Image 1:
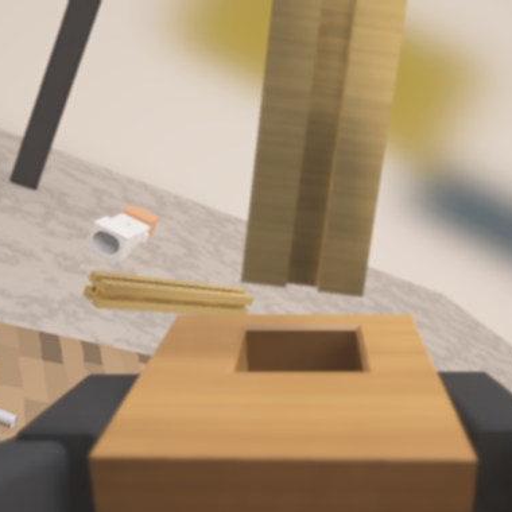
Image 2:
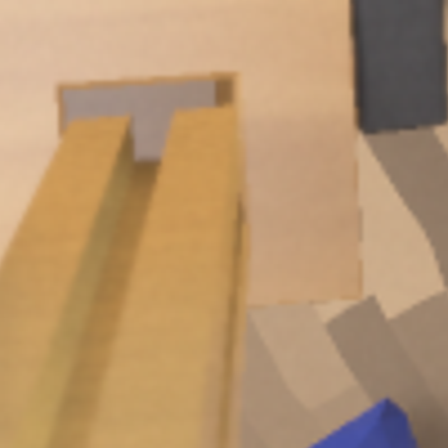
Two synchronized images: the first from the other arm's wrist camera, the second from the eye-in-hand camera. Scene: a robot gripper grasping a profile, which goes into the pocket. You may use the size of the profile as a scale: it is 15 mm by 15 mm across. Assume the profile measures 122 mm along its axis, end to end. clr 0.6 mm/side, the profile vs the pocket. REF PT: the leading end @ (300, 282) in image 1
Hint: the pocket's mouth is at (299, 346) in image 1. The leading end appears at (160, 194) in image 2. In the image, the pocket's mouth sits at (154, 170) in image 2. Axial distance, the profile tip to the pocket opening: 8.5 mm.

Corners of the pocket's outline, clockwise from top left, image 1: (245, 326), (356, 326), (364, 370), (232, 370)
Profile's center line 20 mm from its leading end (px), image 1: (320, 127)
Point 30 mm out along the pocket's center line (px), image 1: (297, 111)
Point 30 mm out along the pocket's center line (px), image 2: (179, 188)
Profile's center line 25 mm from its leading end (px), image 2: (143, 263)
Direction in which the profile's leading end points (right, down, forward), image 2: [0.11, -0.34, 0.94]
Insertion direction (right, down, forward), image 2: [-0.02, -0.18, 0.98]
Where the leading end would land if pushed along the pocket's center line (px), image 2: (154, 188)
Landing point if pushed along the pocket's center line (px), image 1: (300, 341)
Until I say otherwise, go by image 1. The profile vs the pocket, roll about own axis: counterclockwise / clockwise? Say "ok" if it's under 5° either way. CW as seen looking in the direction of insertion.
ok
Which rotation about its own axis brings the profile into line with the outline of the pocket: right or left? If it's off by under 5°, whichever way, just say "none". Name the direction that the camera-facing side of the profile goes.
none
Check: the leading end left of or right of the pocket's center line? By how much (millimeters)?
0 mm
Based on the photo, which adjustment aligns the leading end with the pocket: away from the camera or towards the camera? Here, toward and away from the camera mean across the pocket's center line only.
Towards
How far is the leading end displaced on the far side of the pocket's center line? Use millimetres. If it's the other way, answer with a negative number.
+2
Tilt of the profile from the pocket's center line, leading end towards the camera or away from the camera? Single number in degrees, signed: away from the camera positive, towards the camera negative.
-9
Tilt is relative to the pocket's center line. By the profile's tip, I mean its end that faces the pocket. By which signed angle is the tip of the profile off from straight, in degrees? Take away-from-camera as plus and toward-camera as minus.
-9°
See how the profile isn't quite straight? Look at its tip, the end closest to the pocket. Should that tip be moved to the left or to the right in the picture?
Right
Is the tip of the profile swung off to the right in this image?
No.
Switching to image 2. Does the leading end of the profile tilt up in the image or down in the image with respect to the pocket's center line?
Up
